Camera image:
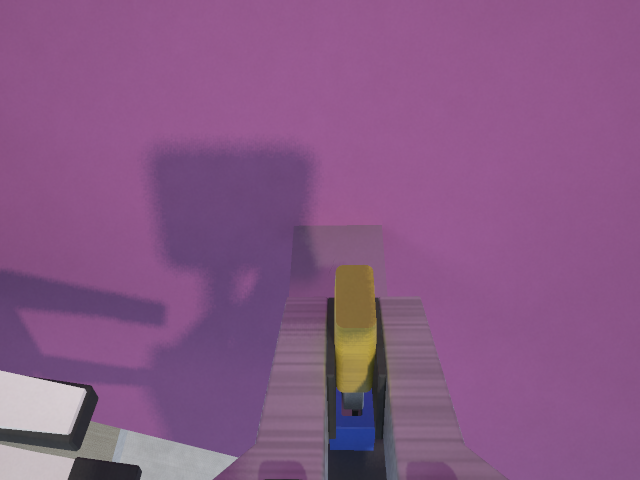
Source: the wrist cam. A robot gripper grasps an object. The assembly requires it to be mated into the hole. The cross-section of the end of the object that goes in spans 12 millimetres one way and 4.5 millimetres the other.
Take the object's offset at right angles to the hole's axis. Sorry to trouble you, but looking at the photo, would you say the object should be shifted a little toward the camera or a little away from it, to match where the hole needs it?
away
